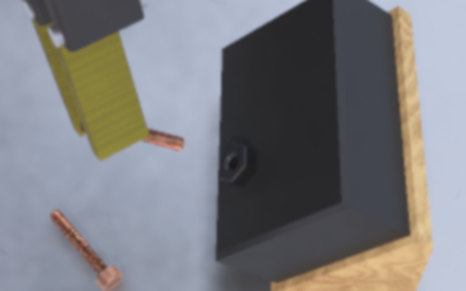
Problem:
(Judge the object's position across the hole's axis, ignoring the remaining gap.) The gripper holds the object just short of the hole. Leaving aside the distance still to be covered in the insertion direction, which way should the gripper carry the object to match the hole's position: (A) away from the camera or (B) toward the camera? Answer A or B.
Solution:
A
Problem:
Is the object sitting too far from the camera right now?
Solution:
No
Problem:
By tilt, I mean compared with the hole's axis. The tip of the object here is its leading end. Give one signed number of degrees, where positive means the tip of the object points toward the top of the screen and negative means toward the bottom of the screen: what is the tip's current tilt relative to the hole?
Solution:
8
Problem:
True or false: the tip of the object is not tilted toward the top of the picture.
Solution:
False
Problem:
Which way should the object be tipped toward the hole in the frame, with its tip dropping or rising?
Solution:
dropping
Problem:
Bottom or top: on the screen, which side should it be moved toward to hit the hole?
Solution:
top
